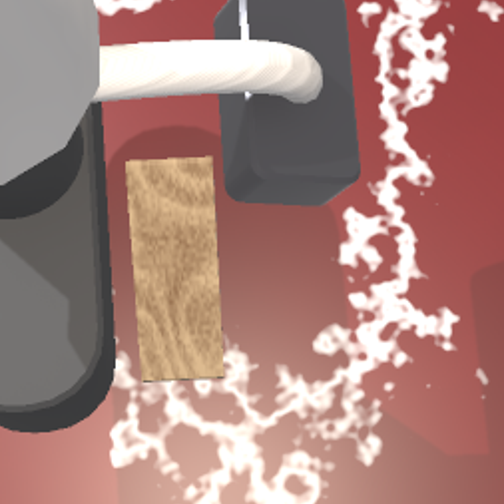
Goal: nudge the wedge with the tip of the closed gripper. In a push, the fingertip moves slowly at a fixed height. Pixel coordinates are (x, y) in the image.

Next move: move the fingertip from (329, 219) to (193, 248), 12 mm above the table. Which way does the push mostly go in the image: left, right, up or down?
left

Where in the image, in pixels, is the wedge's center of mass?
(175, 250)

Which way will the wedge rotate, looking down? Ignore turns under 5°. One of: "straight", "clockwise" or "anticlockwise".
straight
